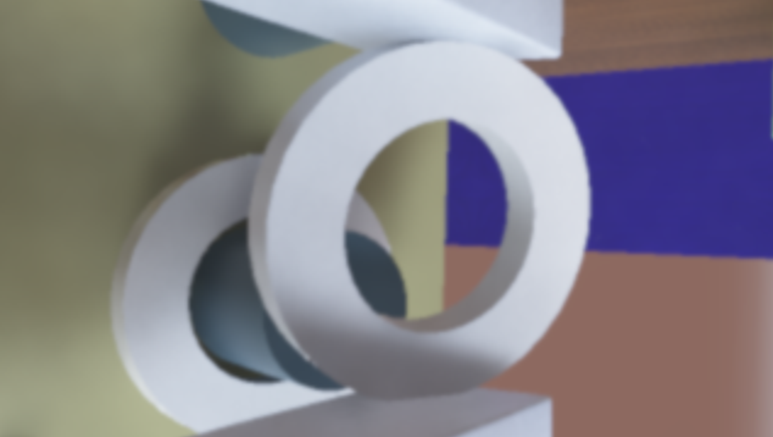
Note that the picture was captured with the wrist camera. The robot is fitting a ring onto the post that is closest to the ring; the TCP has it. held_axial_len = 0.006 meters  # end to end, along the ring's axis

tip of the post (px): (339, 310)
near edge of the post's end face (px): (263, 306)
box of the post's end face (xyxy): [263, 230, 407, 391]
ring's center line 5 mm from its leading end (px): (440, 225)
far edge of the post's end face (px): (406, 314)
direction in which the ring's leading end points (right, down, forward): [-0.55, -0.19, 0.81]
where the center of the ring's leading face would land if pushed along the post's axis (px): (364, 217)

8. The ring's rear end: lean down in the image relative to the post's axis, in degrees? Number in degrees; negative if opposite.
10.7

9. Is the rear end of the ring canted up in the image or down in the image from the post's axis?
down

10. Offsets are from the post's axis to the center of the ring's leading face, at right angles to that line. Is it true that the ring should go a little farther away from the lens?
No

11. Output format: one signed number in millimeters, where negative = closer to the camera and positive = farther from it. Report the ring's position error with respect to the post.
2

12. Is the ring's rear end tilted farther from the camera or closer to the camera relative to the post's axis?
closer

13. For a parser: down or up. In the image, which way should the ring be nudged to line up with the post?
down

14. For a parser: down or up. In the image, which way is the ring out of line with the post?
up
